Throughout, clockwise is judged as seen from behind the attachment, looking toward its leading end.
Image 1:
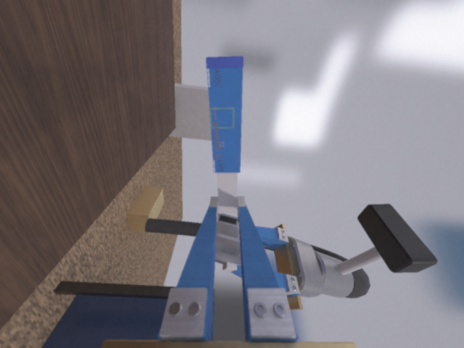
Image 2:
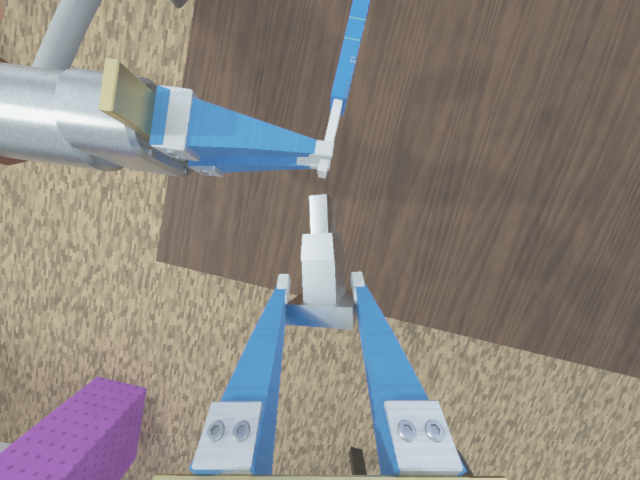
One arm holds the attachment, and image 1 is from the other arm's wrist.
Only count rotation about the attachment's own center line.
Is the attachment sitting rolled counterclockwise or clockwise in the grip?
Counterclockwise
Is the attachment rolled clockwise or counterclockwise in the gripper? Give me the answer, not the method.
Counterclockwise
